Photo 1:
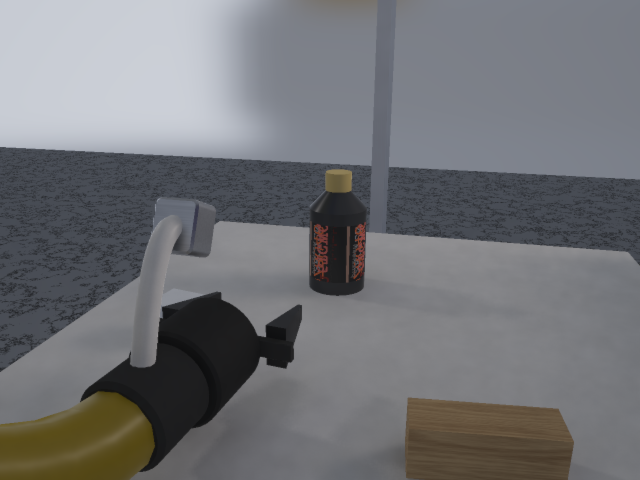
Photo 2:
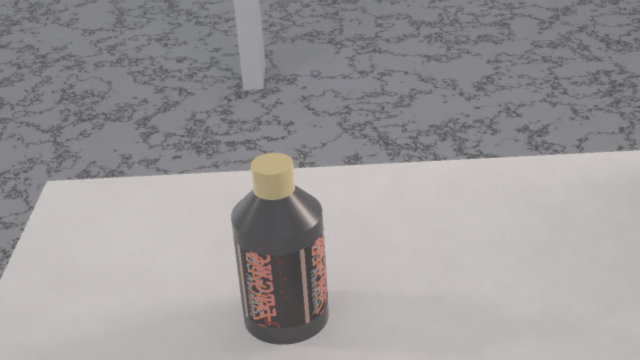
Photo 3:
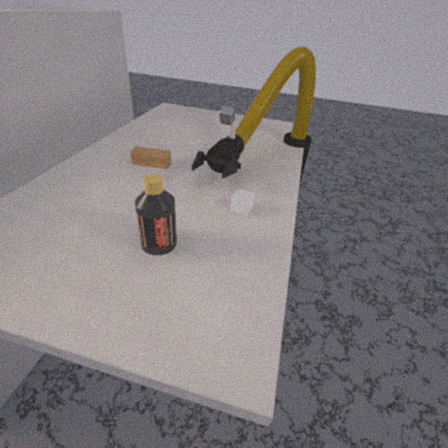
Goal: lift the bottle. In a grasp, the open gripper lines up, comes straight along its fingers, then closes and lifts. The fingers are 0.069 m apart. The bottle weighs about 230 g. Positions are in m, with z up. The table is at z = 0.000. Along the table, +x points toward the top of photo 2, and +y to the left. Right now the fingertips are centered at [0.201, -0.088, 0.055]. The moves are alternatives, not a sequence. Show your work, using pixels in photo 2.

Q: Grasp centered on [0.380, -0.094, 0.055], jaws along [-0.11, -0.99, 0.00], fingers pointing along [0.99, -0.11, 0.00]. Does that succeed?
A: Open fingertips: [203, 262] and [300, 264]
Their height above the table: 0.055 m
Way in: a finger hits the bottle at [297, 274].
Answer: No.

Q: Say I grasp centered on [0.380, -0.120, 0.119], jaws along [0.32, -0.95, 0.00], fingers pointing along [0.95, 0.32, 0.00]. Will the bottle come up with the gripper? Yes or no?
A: Open fingertips: [230, 195] and [330, 172]
Their height above the table: 0.119 m
Way in: clear.
The fingers overlap it by 0.004 m from their tips.
They meet a corner or a slope.
That's too steep for friction to hold.
Answer: No
